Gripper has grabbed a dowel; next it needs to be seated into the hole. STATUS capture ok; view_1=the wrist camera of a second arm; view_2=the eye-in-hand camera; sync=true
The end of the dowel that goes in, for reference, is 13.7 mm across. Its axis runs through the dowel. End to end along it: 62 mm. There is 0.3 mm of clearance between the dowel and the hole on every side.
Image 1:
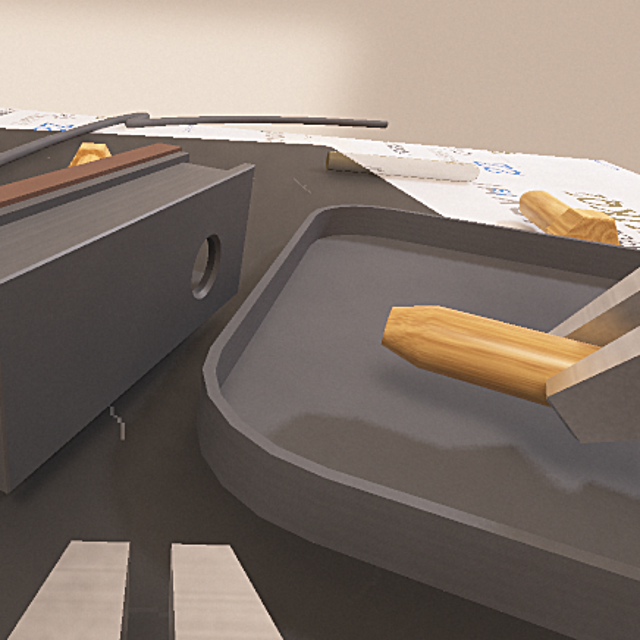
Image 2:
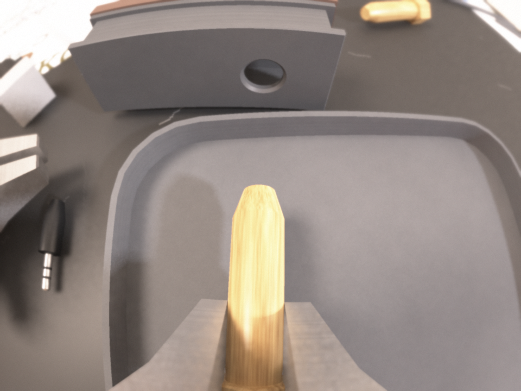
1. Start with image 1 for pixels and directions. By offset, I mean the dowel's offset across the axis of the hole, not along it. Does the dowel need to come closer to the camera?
Yes.
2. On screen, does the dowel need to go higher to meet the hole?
Yes
